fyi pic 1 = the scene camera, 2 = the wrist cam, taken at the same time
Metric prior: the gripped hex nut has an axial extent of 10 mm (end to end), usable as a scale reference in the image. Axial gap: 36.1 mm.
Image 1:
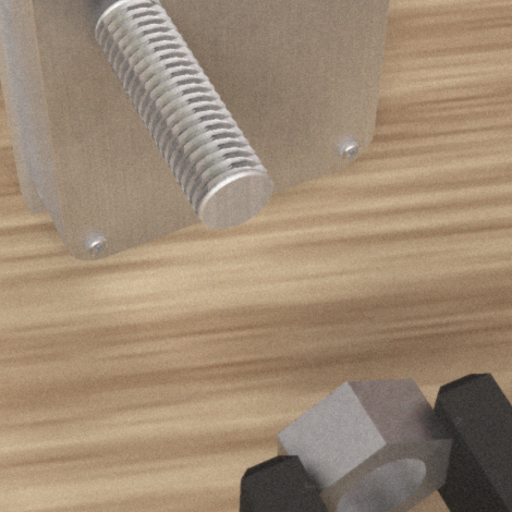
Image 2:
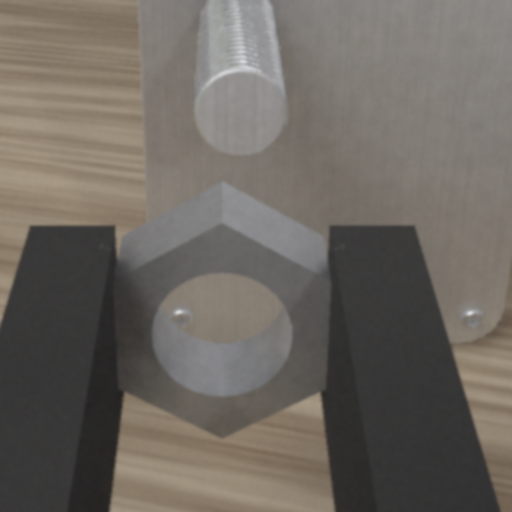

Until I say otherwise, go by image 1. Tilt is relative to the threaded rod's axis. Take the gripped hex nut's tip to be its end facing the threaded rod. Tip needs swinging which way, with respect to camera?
Toward the camera.

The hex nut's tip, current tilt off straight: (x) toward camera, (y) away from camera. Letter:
y

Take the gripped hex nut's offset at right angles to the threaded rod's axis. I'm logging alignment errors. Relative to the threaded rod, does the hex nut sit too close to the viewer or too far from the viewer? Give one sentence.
It sits too far from the viewer.

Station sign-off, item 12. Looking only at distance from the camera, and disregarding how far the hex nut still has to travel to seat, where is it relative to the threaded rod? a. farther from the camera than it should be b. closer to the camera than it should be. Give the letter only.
a
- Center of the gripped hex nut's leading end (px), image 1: (343, 427)
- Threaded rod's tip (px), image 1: (237, 202)
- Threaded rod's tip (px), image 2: (240, 114)
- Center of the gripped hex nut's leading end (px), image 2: (222, 286)
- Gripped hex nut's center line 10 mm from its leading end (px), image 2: (222, 335)
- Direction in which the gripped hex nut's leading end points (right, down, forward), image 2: [0.01, -0.48, 0.88]
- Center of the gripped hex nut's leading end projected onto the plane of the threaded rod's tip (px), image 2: (223, 146)
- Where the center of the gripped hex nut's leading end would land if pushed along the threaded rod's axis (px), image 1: (223, 225)

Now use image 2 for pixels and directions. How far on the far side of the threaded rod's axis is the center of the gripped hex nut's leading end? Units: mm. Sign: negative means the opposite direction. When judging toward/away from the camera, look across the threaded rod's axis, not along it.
4.2

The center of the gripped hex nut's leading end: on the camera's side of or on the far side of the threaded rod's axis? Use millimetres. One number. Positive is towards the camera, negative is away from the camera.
-4.2
